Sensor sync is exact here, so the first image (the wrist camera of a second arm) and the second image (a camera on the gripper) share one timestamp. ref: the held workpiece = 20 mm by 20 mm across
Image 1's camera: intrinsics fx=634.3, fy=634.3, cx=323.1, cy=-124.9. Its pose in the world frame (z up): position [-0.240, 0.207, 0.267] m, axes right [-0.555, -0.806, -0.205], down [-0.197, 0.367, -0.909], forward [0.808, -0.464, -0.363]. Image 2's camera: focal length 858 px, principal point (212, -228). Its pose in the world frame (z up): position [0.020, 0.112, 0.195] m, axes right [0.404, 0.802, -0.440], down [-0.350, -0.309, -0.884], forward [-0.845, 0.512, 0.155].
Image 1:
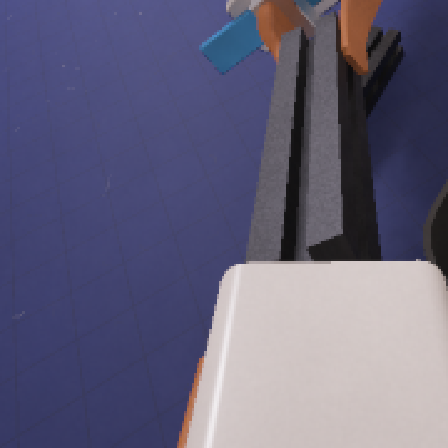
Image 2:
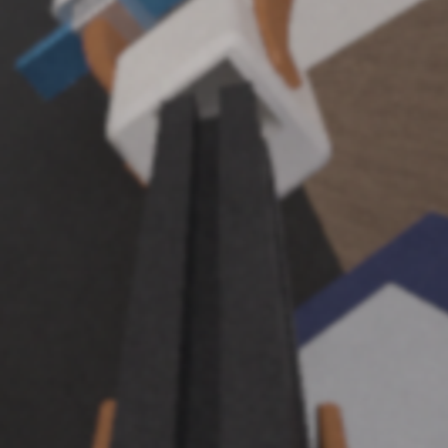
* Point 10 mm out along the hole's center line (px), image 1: (314, 284)
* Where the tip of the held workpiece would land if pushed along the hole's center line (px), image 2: (216, 120)
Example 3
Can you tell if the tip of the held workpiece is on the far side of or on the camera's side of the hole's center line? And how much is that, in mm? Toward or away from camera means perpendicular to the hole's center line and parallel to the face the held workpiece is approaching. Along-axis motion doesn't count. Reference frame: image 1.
0 mm
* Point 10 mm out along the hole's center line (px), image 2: (220, 143)
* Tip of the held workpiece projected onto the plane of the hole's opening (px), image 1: (315, 326)
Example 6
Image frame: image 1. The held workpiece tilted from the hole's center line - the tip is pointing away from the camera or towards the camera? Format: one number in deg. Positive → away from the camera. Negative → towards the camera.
4
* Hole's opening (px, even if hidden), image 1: (314, 328)
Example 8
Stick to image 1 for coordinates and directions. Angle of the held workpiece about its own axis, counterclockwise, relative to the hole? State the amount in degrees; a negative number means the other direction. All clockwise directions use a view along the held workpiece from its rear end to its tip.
-24
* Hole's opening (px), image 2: (218, 120)
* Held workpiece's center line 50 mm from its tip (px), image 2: (218, 285)
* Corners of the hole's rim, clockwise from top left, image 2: (150, 113), (227, 55), (285, 127), (209, 184)
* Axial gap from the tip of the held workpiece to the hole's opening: 7 mm
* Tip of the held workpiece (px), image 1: (316, 296)
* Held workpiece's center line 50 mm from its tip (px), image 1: (319, 136)
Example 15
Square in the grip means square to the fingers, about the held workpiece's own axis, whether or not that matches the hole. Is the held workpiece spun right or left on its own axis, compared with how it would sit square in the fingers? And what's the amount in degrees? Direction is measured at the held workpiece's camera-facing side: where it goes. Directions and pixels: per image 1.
Right, 13°
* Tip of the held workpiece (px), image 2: (217, 135)
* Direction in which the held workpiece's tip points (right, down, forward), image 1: [0.00, 0.18, -0.98]
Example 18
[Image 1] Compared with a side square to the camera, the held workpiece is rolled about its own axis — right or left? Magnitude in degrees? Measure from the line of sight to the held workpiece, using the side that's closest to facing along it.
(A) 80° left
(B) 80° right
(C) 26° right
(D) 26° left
D
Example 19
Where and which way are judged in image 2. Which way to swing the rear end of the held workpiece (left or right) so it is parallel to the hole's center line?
Right
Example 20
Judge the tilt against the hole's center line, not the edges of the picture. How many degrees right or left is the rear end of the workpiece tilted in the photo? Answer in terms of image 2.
2° left.
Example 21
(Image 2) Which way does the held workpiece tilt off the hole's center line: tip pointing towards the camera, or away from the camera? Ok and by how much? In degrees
Away, 3°
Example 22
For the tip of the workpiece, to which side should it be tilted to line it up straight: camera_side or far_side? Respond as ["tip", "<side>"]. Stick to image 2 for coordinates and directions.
["tip", "camera_side"]
